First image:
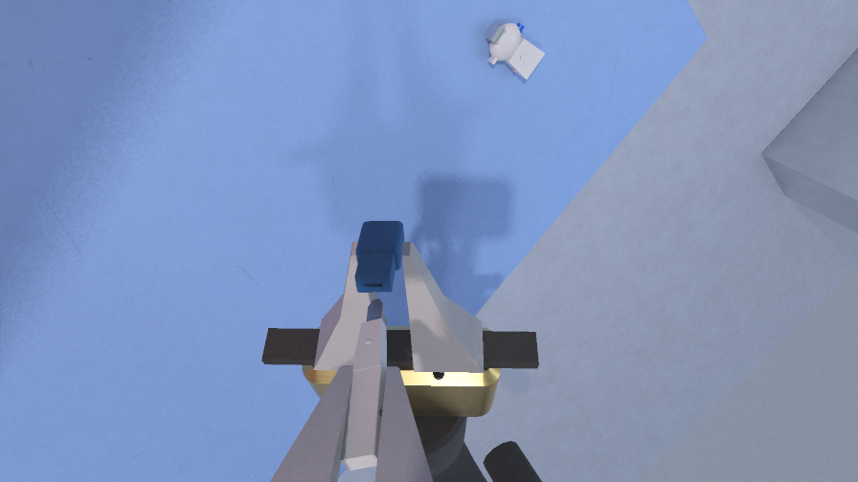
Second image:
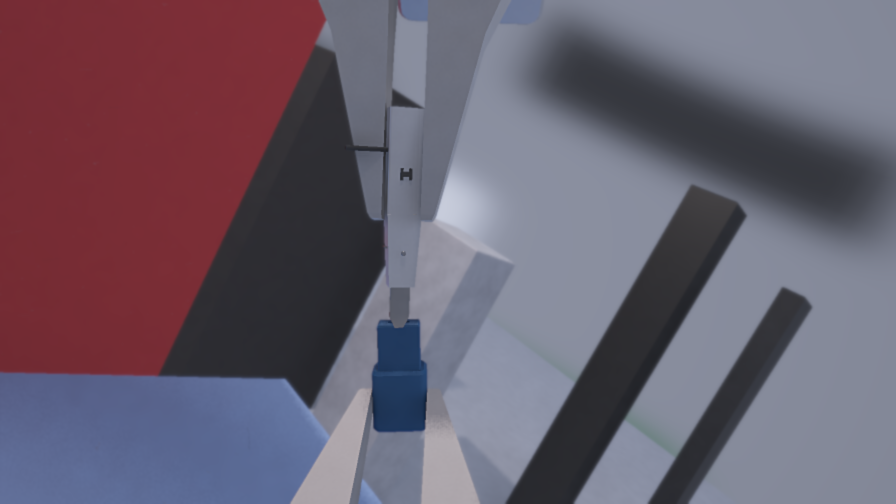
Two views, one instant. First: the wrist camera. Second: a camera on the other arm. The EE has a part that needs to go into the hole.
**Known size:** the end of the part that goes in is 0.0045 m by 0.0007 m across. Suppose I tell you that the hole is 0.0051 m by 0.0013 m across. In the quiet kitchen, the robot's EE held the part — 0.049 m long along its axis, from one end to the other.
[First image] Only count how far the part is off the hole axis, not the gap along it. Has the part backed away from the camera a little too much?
Yes
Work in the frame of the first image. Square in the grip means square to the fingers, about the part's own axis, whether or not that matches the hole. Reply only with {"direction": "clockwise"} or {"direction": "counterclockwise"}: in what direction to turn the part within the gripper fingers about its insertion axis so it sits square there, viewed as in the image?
{"direction": "clockwise"}
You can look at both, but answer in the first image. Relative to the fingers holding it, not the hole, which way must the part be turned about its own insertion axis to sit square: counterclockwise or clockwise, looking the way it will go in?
Clockwise
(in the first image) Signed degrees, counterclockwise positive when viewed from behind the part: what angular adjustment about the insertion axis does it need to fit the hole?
-14
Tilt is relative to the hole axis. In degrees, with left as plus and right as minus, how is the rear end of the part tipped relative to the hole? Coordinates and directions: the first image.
-3°
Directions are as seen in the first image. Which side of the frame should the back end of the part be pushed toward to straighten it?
Left
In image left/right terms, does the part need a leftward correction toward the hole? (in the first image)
Yes
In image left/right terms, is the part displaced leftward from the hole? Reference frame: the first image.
No
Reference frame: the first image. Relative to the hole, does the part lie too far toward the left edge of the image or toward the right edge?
It lies too far toward the right edge.
